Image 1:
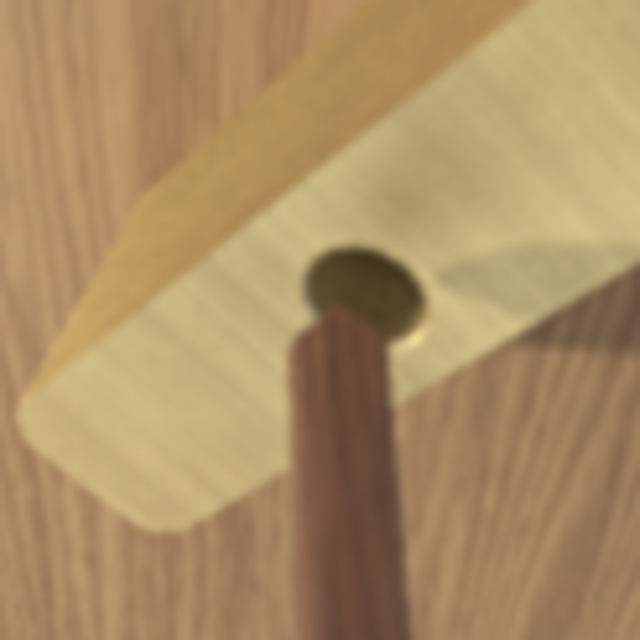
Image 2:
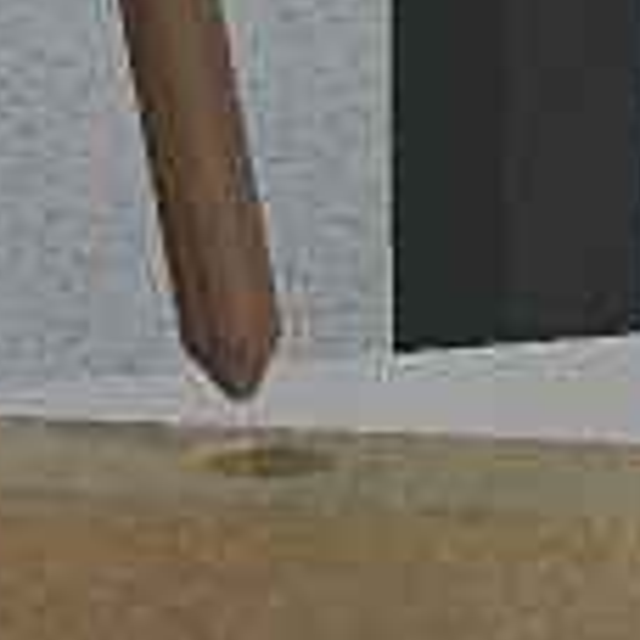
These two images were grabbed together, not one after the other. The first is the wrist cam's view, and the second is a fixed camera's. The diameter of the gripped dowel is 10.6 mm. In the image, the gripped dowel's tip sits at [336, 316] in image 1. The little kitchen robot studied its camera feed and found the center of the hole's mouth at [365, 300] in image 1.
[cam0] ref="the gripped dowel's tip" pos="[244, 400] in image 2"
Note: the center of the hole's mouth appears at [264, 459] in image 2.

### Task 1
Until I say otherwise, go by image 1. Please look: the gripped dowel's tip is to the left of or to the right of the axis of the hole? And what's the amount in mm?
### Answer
2.2 mm left
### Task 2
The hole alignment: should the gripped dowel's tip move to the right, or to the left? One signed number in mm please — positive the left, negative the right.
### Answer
-2.2
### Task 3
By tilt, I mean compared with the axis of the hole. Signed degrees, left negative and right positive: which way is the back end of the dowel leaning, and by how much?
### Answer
+16.8°
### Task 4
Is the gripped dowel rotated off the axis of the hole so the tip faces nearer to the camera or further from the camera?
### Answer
Further
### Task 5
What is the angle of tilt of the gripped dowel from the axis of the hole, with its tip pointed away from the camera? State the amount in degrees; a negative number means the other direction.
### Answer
+6.1
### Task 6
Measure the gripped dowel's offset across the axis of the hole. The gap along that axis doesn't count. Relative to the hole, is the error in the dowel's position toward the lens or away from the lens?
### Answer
Toward the lens
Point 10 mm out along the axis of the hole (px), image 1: [340, 360]
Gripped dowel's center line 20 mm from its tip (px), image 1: [343, 452]
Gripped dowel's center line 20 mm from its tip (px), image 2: [208, 209]
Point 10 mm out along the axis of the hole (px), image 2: [263, 365]
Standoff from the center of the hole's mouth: 7.0 mm
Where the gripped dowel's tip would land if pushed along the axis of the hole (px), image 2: [244, 466]
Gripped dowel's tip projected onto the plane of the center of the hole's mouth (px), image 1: [353, 275]
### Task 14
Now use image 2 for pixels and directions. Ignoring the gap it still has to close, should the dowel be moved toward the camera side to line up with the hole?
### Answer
No
